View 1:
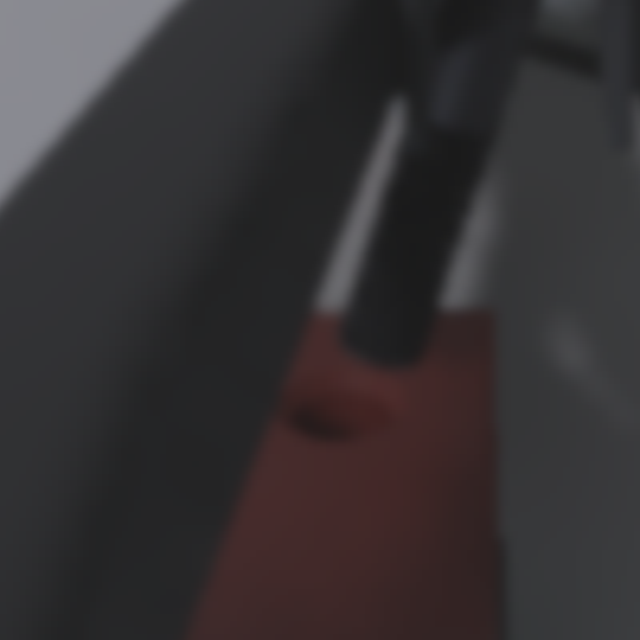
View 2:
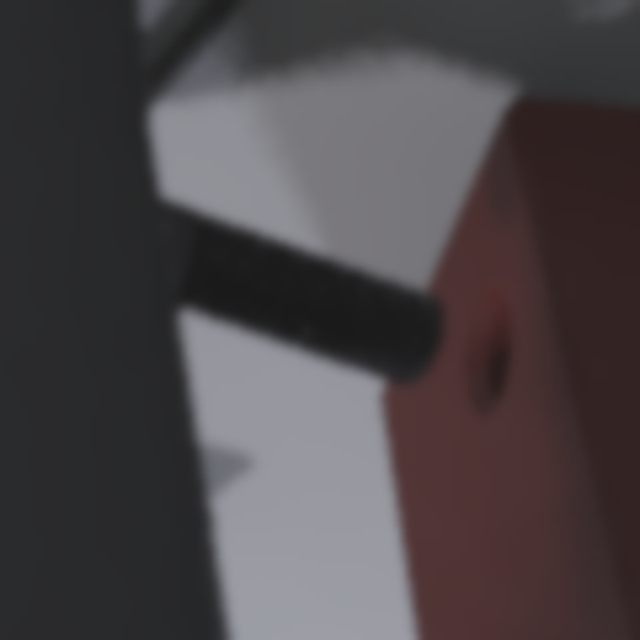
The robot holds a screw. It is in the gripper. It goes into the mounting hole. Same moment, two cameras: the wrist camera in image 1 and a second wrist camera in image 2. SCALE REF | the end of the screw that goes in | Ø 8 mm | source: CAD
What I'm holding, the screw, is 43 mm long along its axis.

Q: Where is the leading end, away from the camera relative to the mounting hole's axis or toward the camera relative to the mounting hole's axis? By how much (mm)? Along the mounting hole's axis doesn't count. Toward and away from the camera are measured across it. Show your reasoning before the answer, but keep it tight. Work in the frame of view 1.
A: View 1: leading end at x=378, y=347, mounting hole at x=341, y=403
View 2: leading end at x=419, y=341, mounting hole at x=487, y=350
Let g be the gap along the axis, d the offset away from view 1's camera, and s the offset to the right in view 1
s ≈ 3.3 mm
In view 1 it looks 4.3 mm out along the axis: 0.84 g + 0.54 d - 0.01 s = 4.3
In view 2 it looks -0.2 mm across the axis (down is positive): -0.71 d - 0.71 s = -0.2
Solving: g = 7.1 mm, d = -3.0 mm
=> 3.0 mm toward

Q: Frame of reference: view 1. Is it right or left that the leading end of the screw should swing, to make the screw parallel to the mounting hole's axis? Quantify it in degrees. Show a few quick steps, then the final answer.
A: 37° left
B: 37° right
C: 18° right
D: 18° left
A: Leading end at x=378, y=347
30 mm back along its center line: x=485, y=18
If it were straight, that would be at x=369, y=9
The difference has a component of 117.0 px right
At about 12.68 px/mm, that's 117.0 / 12.68 = 9.2 mm
Its tail end leans asin(9.2 / 30) = 18° that way, so its leading end points left
=> C

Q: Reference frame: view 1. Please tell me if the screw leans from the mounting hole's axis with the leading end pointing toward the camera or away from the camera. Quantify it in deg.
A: 1° toward

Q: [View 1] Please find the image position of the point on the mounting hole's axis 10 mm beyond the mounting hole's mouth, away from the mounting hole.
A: x=337, y=298

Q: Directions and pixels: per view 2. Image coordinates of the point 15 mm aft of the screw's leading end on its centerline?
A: x=251, y=282

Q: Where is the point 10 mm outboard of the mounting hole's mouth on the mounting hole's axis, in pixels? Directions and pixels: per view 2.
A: x=366, y=340

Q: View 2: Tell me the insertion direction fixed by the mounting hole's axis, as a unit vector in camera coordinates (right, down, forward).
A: [1.00, 0.08, 0.05]

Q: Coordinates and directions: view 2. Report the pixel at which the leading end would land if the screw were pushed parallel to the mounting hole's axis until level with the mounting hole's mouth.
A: x=506, y=348

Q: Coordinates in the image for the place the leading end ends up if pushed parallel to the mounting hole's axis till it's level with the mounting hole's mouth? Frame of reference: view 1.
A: x=381, y=421

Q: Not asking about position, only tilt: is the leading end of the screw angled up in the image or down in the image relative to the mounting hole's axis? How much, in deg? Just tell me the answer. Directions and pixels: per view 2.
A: 14° down

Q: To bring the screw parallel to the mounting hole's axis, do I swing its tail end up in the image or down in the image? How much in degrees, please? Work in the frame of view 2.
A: 14° down

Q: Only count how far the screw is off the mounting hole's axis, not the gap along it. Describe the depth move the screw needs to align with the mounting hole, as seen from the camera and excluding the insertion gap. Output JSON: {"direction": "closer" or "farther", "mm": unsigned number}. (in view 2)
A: {"direction": "farther", "mm": 4.5}

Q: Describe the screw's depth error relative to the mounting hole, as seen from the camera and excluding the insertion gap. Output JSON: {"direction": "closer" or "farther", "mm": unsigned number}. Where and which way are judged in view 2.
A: {"direction": "closer", "mm": 4.5}
